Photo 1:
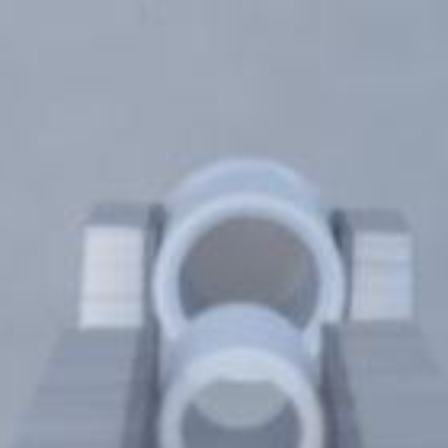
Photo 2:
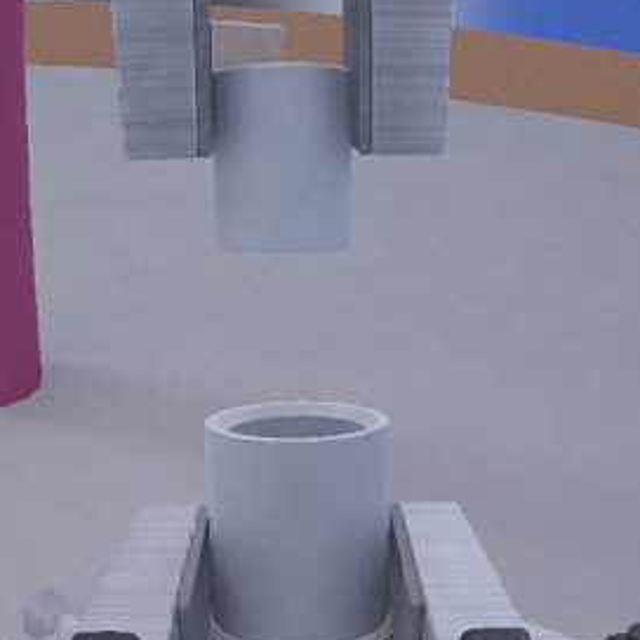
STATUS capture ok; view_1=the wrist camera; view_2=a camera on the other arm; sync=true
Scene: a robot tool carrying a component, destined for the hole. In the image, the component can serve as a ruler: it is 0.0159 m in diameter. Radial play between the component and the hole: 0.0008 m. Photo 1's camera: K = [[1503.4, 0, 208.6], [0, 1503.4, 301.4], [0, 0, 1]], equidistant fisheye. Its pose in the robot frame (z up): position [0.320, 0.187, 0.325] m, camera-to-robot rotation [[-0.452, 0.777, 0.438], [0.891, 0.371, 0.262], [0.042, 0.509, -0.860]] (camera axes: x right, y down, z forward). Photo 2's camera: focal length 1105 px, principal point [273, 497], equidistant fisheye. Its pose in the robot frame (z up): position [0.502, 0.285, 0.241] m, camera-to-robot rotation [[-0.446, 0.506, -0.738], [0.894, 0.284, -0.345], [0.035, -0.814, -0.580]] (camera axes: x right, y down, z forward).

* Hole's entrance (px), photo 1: [249, 288]
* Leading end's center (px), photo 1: [239, 376]
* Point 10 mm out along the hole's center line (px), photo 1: [250, 305]
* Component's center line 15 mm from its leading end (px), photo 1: [240, 415]
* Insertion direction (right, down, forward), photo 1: [0.01, -0.20, 0.98]
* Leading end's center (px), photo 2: [284, 249]
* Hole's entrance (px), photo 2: [297, 419]
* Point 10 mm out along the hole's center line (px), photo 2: [295, 340]
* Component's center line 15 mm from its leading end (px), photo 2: [281, 120]
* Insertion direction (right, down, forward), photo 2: [0.02, 0.96, 0.28]
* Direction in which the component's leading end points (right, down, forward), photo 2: [0.02, 0.96, 0.28]
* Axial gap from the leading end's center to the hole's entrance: 21 mm
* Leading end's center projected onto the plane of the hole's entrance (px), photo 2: [287, 429]
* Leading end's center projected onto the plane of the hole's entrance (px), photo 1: [238, 332]
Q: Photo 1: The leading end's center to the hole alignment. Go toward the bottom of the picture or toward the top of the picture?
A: Up
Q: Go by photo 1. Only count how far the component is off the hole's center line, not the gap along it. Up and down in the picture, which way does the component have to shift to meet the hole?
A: Up
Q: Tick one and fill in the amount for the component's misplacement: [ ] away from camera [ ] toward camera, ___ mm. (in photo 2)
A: Toward camera, 5 mm
